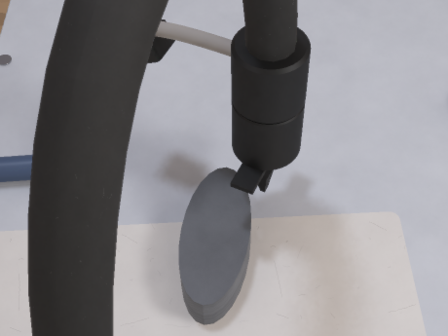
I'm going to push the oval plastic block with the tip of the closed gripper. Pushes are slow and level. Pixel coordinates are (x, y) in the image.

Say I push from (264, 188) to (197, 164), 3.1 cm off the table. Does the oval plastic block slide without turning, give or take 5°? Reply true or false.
false

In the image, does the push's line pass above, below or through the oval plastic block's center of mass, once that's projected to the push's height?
Above it

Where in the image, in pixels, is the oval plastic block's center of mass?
(215, 242)

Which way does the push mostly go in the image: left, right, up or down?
left
